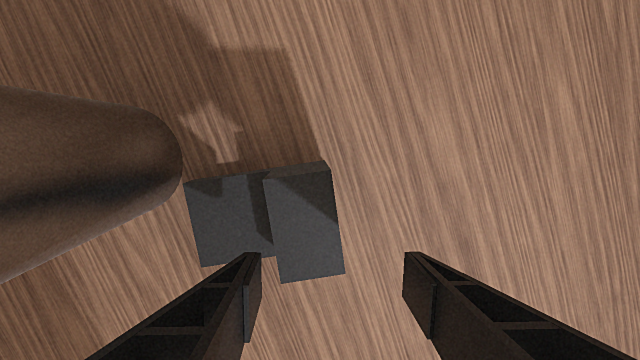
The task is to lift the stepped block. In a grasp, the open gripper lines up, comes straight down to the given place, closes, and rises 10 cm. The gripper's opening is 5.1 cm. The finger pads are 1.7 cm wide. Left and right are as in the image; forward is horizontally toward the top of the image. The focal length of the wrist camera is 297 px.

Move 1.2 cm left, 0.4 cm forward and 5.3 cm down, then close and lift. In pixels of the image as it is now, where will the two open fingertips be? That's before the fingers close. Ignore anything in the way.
[253, 221] and [349, 221]

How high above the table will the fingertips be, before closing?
2.2 cm

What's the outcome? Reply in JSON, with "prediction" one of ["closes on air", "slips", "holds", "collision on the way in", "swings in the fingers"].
{"prediction": "holds"}

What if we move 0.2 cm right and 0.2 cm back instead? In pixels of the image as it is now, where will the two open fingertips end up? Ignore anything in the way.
[269, 279] and [409, 278]

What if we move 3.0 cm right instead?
[344, 274] and [482, 274]

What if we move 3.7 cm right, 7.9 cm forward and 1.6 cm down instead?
[361, 55] and [493, 59]

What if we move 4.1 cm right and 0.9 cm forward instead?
[377, 247] and [515, 247]

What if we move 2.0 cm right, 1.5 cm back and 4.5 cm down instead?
[314, 259] and [411, 259]

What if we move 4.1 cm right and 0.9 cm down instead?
[369, 262] and [496, 261]
